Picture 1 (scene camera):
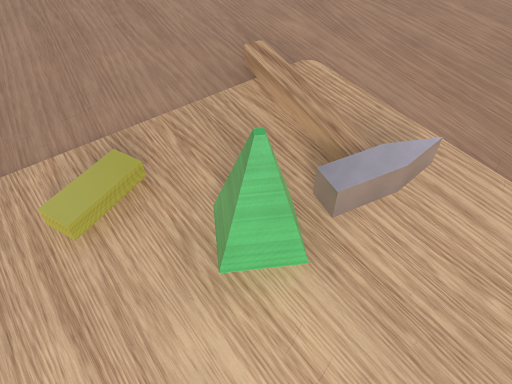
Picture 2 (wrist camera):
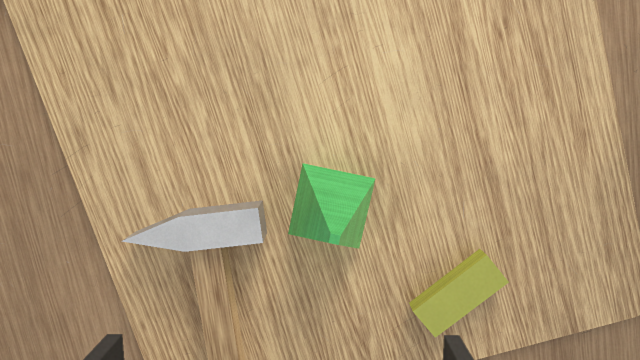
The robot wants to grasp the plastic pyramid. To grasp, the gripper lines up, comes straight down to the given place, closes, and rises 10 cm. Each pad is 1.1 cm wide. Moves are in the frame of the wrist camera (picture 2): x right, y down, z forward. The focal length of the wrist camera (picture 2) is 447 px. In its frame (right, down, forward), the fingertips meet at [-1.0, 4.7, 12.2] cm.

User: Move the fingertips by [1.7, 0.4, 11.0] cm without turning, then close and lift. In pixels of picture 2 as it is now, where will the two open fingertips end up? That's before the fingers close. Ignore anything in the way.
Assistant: [250, 277] and [416, 278]

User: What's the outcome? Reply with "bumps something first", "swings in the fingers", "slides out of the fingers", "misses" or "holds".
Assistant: misses

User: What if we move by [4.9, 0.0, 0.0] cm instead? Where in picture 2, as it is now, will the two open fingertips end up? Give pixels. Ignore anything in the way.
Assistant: [305, 350] and [621, 351]

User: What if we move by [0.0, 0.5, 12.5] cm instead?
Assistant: [223, 272] and [380, 273]

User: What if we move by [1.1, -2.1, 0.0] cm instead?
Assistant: [165, 273] and [481, 274]

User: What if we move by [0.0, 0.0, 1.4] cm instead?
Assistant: [145, 333] and [429, 333]

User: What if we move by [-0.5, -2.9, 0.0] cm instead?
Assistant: [105, 242] and [421, 243]

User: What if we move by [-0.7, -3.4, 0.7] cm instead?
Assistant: [113, 221] and [412, 222]
